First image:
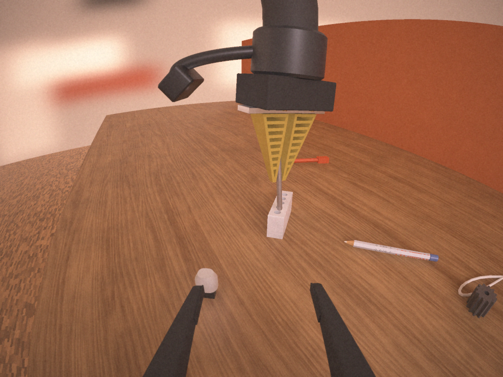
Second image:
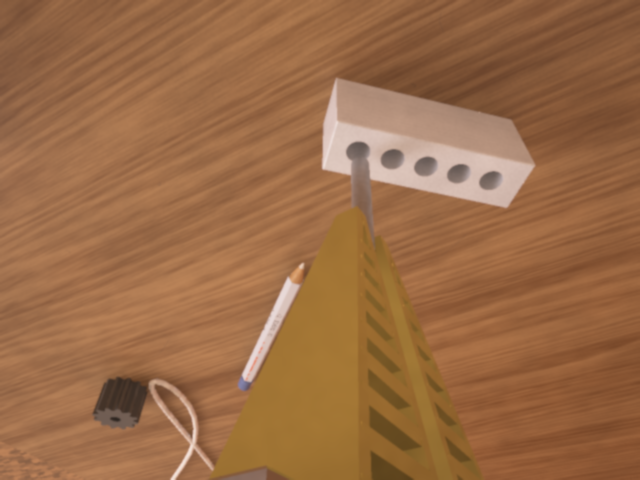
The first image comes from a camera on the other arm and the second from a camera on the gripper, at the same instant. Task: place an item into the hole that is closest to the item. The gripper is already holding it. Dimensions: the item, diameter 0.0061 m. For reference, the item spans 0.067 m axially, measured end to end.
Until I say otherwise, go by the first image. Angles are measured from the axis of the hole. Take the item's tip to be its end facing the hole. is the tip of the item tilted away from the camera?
yes
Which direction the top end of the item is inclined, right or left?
It is inclined to the left.
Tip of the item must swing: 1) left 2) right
1
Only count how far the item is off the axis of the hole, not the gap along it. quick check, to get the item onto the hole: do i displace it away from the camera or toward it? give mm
toward the camera, 0.8 mm
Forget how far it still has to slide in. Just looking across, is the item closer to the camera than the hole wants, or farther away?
farther away
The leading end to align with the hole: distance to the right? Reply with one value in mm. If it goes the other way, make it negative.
-2.4
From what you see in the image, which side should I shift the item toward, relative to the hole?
The left
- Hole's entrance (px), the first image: x=277, y=212
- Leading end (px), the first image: x=279, y=209
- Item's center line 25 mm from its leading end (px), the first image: x=279, y=190
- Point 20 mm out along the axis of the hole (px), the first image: x=278, y=197
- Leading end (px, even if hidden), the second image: x=360, y=164
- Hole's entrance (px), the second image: x=358, y=152
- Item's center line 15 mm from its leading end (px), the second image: x=361, y=188
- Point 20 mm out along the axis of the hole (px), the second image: x=360, y=188
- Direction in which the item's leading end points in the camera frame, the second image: [0.04, -0.63, 0.78]
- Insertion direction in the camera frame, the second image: [0.02, -0.69, 0.73]
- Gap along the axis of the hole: 3.5 mm
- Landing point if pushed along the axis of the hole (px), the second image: x=359, y=158
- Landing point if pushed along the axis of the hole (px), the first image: x=279, y=212
